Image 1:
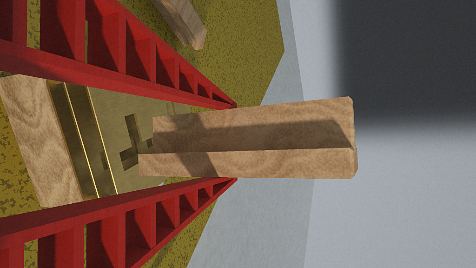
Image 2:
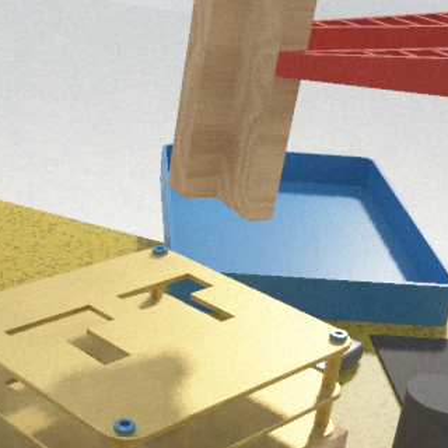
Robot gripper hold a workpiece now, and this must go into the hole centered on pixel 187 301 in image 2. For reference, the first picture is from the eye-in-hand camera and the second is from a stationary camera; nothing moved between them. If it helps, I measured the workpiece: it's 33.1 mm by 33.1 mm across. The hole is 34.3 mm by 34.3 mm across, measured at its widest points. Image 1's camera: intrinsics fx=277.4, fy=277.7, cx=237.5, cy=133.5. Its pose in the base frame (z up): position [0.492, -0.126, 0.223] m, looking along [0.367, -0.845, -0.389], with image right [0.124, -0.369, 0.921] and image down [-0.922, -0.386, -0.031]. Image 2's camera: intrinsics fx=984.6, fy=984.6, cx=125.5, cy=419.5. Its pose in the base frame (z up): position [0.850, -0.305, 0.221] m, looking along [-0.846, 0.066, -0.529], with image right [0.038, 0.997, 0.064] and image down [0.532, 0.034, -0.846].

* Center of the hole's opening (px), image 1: (136, 138)
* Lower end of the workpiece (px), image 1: (157, 145)
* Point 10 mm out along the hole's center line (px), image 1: (147, 138)
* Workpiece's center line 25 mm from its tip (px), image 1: (191, 143)
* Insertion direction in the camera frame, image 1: [-0.92, 0.03, 0.39]
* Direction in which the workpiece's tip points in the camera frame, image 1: [-0.90, 0.05, 0.43]
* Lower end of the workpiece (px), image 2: (233, 203)
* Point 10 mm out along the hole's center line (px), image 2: (190, 274)
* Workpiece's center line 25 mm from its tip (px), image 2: (247, 127)
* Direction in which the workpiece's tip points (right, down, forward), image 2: [-0.12, 0.84, 0.53]
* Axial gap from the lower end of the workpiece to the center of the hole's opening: 31.3 mm
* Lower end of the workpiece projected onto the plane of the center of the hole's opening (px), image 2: (222, 290)
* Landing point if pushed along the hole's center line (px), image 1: (118, 145)
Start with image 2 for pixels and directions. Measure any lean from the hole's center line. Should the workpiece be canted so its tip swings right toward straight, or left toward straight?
Right
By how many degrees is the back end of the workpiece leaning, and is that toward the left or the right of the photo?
3°, toward the right.
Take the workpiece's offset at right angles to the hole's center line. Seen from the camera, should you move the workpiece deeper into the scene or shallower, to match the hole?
Shallower
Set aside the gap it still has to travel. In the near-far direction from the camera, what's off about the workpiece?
It's too far from the camera.
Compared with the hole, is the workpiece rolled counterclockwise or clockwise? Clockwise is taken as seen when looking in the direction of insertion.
Clockwise
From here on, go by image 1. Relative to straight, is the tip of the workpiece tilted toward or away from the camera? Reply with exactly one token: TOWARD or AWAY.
AWAY
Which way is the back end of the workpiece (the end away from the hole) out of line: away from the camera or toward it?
Toward it
